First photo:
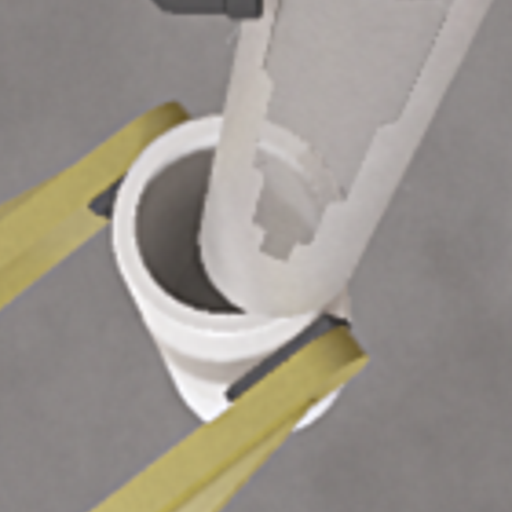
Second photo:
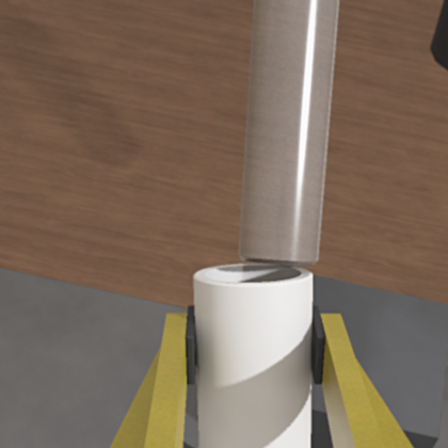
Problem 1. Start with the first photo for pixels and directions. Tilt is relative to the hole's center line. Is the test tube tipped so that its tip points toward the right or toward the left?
Its tip points toward the left.
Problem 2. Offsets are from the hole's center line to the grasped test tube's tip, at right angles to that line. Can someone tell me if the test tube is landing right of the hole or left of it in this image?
It's landing right of it.
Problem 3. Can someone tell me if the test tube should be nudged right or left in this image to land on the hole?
It should be nudged left.
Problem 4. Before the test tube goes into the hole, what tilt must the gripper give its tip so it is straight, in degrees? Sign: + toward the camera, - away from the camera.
+2°
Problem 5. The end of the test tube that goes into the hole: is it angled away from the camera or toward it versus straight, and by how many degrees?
Away from the camera, 2°
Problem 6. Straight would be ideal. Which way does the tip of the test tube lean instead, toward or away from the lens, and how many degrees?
Away from the lens, 2°
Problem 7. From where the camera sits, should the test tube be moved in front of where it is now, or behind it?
behind
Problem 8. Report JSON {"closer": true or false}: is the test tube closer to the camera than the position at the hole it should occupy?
{"closer": true}
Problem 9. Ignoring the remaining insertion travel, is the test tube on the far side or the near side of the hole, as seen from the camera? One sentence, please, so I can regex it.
It is on the near side.
